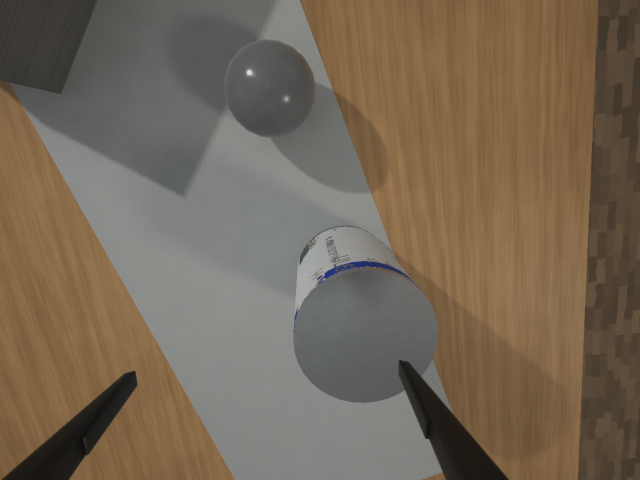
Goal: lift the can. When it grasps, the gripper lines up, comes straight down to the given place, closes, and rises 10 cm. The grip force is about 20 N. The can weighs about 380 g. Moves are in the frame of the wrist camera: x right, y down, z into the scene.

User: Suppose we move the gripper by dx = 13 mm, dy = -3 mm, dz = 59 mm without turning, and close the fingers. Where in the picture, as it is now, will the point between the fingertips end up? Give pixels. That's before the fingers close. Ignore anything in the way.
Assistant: [307, 328]

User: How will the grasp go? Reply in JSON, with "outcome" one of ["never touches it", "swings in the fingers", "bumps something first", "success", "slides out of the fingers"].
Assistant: {"outcome": "bumps something first"}

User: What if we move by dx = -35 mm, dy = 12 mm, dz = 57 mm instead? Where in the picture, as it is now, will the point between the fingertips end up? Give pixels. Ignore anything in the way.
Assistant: [219, 357]

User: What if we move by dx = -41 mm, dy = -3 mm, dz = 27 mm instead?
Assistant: [190, 346]
